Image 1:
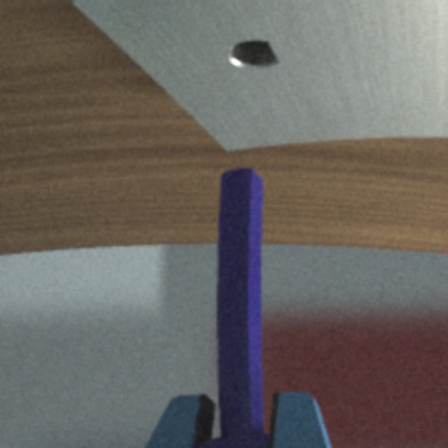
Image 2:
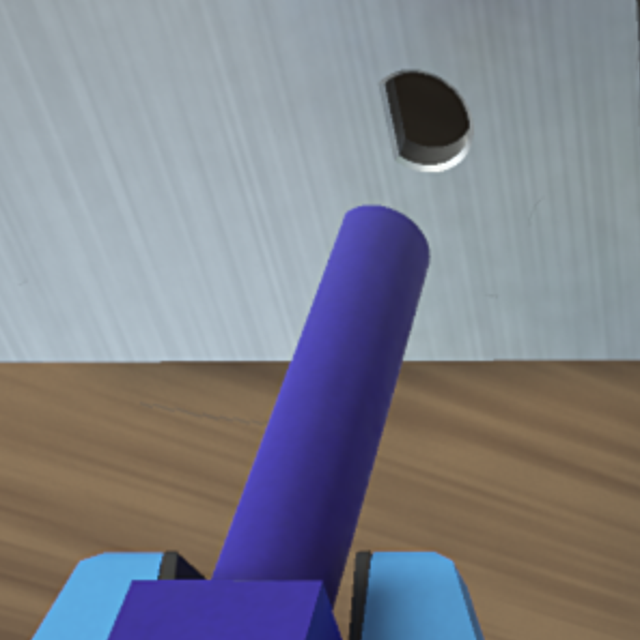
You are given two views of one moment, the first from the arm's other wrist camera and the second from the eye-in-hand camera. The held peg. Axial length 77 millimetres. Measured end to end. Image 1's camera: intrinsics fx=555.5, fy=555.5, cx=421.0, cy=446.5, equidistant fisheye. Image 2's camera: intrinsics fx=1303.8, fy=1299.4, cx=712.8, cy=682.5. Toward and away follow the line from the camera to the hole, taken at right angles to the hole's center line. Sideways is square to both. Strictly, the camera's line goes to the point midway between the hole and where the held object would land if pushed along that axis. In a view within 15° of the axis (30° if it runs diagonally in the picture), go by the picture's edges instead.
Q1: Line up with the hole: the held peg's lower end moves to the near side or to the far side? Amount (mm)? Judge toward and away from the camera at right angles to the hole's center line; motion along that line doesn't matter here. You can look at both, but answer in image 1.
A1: 1.1 mm to the near side

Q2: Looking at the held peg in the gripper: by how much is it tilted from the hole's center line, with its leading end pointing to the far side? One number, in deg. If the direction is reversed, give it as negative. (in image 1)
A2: 1
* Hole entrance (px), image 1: (256, 54)
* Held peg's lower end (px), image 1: (244, 176)
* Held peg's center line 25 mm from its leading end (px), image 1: (241, 294)
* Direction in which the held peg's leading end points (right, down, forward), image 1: [-0.01, -0.99, -0.13]
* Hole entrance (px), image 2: (420, 122)
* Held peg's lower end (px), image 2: (381, 248)
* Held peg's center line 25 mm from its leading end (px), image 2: (332, 401)
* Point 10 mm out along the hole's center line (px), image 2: (406, 164)
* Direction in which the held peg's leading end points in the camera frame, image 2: [0.02, -0.77, 0.64]
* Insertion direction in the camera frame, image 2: [0.01, -0.76, 0.65]
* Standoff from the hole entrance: 29.3 mm
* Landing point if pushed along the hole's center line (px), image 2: (425, 115)
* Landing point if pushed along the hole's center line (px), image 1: (254, 57)
